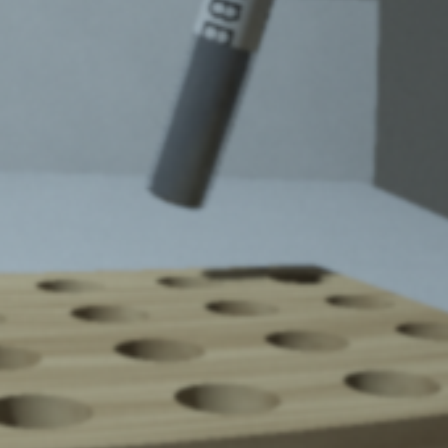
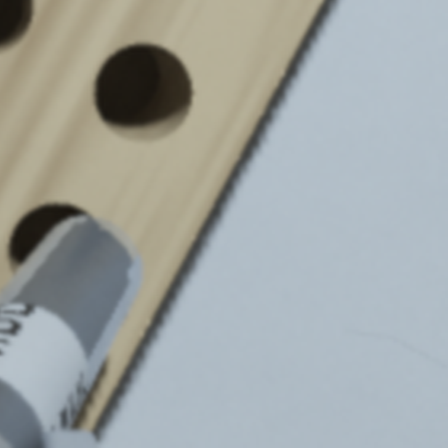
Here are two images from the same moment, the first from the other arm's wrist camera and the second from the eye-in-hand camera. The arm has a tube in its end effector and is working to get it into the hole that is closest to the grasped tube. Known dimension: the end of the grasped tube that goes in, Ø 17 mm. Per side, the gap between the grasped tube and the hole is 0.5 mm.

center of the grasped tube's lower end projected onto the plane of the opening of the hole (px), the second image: (79, 237)
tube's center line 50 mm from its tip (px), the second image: (7, 391)
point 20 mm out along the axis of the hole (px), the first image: (192, 206)
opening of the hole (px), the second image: (57, 252)
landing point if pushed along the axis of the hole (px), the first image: (171, 281)
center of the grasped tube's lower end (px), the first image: (174, 198)
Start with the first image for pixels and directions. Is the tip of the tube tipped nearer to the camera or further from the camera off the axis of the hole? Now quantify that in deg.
further, 8°
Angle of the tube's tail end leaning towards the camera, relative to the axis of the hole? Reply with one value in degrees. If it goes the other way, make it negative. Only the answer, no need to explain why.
8
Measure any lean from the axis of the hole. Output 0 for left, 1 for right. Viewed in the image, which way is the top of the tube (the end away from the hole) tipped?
1
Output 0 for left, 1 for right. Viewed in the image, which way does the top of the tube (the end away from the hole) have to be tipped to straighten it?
0
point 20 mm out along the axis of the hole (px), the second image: (66, 279)
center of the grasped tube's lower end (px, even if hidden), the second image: (91, 265)
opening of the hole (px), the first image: (189, 282)
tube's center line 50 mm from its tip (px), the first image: (234, 14)
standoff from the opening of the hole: 22.0 mm
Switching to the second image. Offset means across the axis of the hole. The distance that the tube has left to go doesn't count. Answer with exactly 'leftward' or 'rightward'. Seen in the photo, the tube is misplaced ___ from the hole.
rightward
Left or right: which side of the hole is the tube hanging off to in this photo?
right
